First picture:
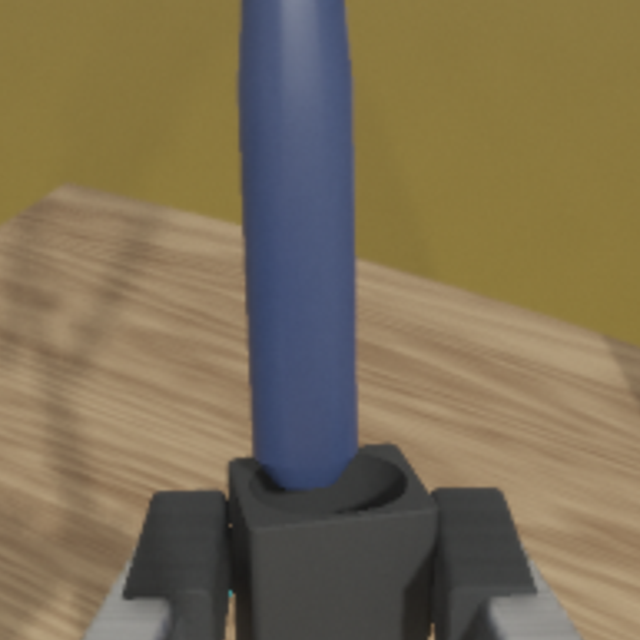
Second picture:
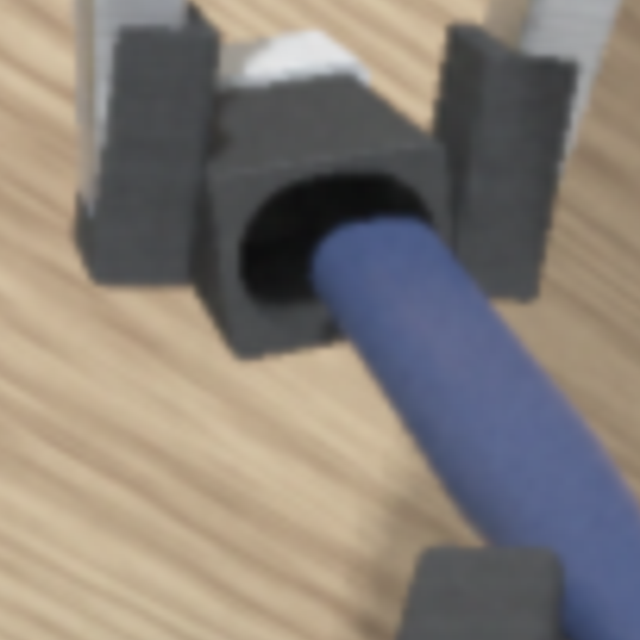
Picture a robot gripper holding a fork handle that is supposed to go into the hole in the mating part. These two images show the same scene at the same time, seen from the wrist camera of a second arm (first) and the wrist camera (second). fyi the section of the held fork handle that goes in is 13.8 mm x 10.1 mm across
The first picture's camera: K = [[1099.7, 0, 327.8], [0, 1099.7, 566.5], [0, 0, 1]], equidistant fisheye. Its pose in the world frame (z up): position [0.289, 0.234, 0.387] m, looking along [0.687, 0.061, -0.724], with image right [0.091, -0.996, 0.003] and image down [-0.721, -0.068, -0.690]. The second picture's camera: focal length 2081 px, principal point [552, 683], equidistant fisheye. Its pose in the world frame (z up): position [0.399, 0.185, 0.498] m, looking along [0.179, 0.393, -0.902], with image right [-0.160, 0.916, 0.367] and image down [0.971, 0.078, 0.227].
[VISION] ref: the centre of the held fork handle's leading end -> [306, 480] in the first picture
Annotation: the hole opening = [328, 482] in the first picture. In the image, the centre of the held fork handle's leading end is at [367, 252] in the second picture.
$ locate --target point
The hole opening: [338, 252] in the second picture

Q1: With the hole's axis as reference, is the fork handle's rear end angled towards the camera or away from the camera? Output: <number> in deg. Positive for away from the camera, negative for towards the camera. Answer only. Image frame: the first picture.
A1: 5.2

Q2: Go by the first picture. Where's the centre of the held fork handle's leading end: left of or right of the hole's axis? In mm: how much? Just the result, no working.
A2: left, 3 mm

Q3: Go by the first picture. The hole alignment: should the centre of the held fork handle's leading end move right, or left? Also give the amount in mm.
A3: right, 3 mm

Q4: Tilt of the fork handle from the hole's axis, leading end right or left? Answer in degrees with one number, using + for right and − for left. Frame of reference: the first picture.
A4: 1.4
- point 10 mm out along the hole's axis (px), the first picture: [329, 412]
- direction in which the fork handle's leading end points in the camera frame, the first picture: [0.02, 0.90, 0.44]
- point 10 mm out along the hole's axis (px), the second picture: [362, 280]
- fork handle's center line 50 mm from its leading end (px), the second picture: [527, 474]
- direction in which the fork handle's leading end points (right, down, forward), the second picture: [-0.34, -0.55, 0.77]
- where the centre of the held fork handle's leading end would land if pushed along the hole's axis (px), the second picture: [366, 251]
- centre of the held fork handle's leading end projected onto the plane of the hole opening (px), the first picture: [306, 483]

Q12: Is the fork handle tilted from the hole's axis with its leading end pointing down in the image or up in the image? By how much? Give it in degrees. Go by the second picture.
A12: up, 5.4°

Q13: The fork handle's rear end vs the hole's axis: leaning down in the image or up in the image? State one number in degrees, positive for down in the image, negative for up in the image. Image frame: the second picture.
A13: 5.4
